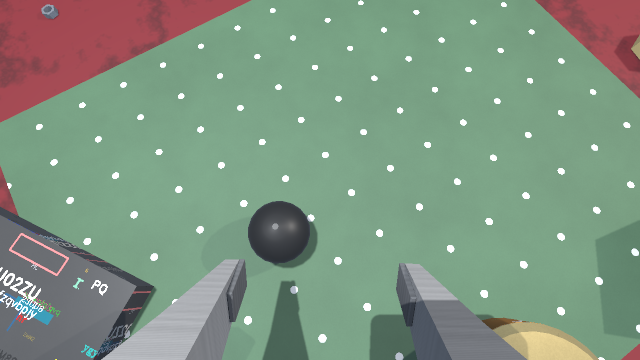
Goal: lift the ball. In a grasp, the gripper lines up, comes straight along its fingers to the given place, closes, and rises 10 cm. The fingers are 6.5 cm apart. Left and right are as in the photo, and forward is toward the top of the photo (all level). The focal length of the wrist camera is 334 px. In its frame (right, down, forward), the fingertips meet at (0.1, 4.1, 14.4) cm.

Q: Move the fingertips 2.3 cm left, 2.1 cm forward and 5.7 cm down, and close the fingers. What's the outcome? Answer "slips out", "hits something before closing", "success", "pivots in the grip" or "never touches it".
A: success

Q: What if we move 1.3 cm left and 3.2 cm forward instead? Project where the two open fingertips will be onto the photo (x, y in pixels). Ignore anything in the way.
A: (223, 200) and (364, 203)

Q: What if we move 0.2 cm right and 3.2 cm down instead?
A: (263, 274) and (388, 277)

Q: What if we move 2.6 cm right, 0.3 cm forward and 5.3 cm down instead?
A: (310, 269) and (422, 272)
